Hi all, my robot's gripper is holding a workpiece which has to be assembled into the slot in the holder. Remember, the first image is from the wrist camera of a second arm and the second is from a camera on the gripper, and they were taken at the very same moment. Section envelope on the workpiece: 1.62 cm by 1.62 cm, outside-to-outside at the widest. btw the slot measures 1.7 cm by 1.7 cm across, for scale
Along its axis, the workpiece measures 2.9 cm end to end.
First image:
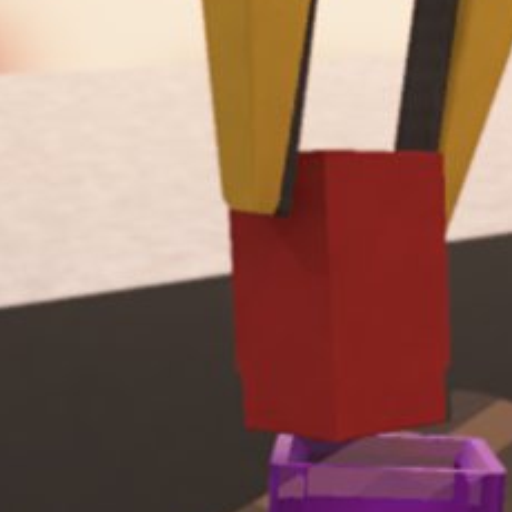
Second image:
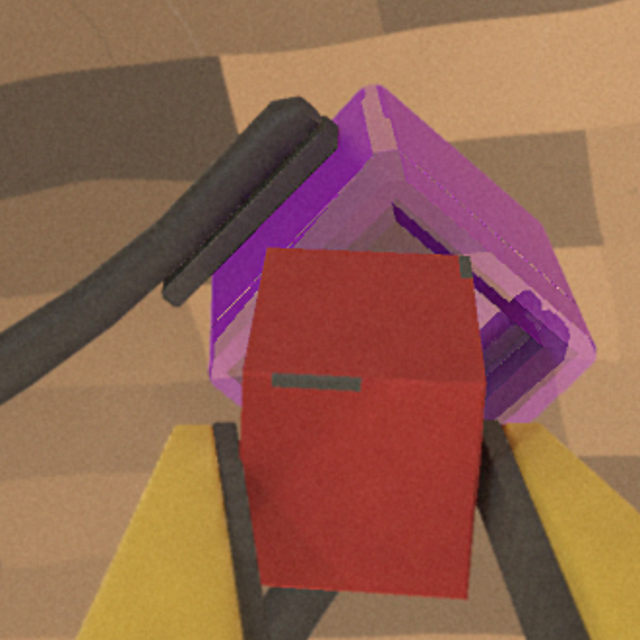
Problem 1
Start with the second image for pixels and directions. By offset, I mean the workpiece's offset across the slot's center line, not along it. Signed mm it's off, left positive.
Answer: 3 mm
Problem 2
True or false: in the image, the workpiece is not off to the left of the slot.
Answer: False
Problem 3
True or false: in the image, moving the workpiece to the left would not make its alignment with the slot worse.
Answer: False
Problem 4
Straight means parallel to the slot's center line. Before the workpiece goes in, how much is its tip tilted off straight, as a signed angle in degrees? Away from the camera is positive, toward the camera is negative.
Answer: +3.5°
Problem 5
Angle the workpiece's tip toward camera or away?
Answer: toward
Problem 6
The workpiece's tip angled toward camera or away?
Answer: away
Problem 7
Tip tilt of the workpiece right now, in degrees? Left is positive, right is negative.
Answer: -3.6°
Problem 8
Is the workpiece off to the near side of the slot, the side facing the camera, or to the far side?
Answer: near
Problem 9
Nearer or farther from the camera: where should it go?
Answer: farther
